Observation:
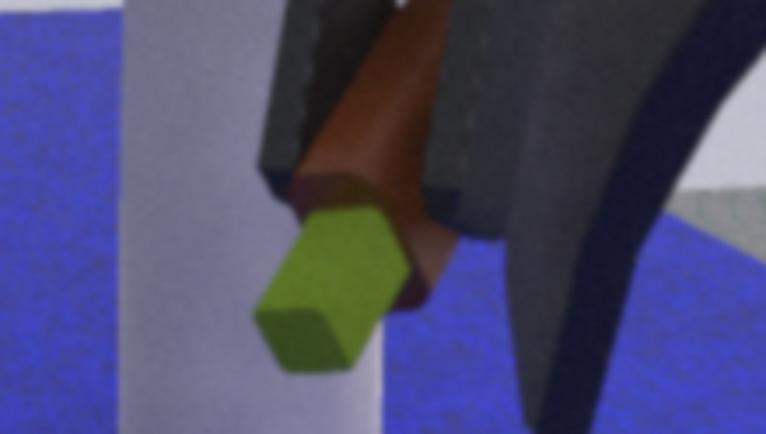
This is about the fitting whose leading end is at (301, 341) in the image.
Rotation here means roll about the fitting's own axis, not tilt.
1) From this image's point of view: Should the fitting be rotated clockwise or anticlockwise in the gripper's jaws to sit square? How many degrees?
14° clockwise
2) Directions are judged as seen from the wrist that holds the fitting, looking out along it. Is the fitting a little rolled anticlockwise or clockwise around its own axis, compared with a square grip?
Clockwise
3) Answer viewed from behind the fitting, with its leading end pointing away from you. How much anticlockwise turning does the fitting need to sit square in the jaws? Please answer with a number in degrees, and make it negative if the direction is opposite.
14
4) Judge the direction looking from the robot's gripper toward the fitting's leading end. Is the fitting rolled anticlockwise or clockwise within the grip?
Clockwise
